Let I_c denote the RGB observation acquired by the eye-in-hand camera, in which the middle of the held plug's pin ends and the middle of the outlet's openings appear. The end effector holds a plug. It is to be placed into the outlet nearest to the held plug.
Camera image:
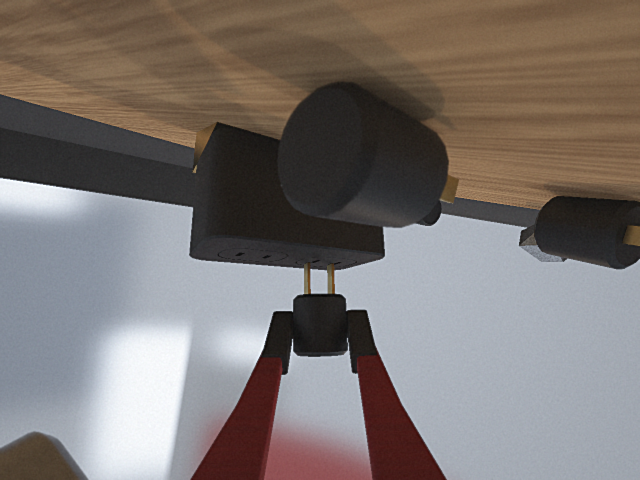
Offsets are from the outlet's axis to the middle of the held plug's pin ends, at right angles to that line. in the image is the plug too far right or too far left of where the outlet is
too far left
